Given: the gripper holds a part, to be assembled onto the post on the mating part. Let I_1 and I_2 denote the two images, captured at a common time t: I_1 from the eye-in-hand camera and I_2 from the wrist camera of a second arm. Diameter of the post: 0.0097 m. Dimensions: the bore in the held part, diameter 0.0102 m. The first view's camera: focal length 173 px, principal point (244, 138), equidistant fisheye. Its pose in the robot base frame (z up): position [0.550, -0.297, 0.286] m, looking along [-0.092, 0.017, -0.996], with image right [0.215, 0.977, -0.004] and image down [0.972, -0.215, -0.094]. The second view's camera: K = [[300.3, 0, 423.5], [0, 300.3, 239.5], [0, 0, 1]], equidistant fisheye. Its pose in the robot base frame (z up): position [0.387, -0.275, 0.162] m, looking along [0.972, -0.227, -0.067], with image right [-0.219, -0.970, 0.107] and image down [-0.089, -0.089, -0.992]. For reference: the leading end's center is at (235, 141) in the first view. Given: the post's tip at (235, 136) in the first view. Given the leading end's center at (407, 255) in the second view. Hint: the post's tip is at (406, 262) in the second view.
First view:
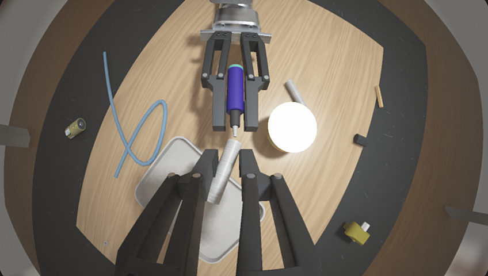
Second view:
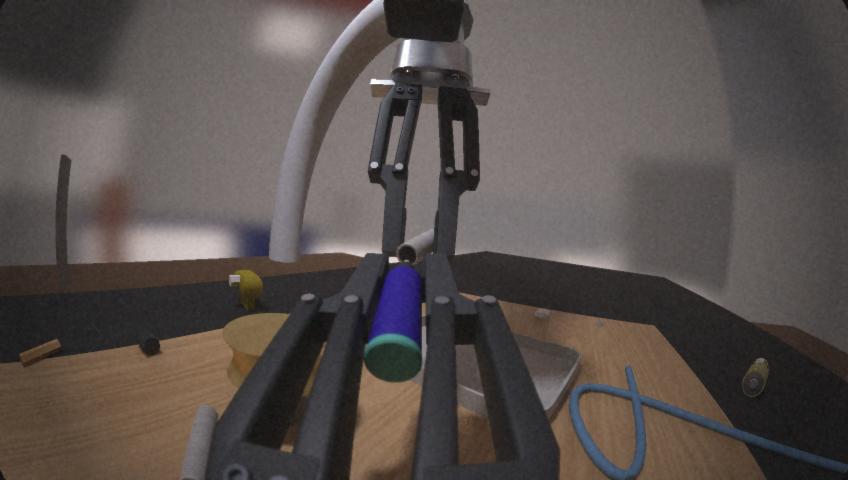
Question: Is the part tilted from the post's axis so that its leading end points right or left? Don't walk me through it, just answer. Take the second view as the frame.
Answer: left
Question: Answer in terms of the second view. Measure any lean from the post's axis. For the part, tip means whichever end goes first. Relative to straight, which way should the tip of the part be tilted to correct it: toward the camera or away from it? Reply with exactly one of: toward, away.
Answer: away
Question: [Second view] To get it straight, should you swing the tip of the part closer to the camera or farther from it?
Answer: farther
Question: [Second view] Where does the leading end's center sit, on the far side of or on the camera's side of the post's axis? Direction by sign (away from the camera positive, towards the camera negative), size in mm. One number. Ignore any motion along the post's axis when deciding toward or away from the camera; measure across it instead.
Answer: -1.8
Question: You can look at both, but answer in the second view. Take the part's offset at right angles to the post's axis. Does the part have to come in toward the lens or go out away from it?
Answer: out
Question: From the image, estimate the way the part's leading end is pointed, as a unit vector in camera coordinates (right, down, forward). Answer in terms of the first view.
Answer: [0.35, -0.90, 0.27]
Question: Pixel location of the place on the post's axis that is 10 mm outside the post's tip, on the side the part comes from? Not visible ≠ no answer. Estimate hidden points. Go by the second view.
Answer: (407, 255)
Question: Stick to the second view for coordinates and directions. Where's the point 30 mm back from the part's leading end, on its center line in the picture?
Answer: (427, 242)
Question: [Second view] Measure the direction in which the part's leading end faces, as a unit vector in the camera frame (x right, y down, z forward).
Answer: [-0.36, 0.21, -0.91]
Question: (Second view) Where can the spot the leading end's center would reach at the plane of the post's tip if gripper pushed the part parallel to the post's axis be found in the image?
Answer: (406, 259)
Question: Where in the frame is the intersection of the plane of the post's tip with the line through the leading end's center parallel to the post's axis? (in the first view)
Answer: (235, 136)
